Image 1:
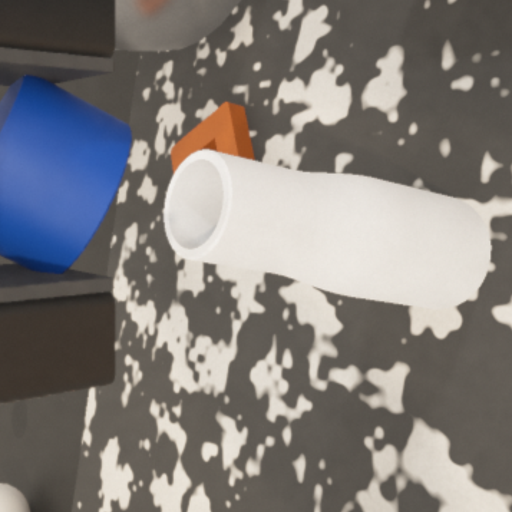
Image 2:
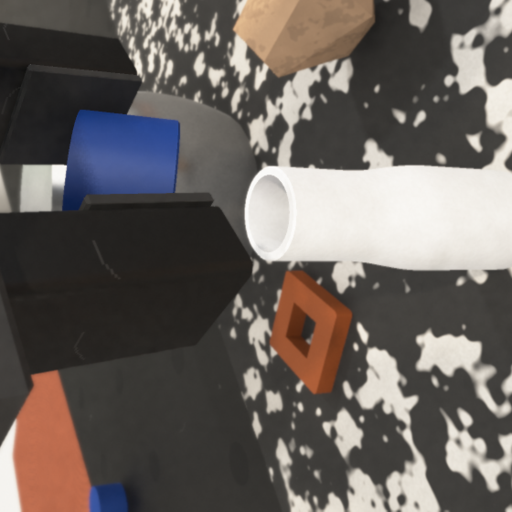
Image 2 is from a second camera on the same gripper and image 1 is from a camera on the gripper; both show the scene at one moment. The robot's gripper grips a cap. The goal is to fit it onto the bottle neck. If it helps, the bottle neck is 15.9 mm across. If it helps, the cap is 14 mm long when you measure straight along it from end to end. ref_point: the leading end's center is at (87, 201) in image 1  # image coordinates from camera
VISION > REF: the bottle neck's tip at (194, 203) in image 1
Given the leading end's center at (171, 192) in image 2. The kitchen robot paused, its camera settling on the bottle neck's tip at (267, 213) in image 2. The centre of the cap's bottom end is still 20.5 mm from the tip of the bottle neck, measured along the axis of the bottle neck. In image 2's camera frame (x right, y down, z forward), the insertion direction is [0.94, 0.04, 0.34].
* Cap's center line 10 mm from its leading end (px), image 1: (15, 164)
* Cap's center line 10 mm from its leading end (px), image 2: (103, 185)
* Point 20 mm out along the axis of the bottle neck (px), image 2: (156, 210)
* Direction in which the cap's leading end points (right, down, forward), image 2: [0.99, 0.11, 0.00]
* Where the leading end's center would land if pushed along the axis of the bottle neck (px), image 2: (291, 197)
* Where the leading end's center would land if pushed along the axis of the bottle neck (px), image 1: (221, 226)

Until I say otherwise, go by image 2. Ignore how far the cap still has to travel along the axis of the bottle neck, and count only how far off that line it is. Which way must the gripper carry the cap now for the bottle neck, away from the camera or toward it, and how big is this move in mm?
Away from the camera, 6.9 mm.

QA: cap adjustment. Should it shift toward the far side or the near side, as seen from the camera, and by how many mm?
Far side, 6.9 mm

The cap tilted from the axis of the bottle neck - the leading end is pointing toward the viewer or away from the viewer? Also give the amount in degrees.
Toward, 20°

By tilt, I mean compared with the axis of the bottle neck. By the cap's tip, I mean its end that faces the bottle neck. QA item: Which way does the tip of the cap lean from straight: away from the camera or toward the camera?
The tip leans 20° toward the camera.

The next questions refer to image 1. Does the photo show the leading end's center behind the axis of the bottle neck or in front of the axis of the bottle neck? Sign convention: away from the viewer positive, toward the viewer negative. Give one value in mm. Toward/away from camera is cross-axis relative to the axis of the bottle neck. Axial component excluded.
-7.1

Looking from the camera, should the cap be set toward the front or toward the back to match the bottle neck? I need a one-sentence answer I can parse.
It should be set toward the back.
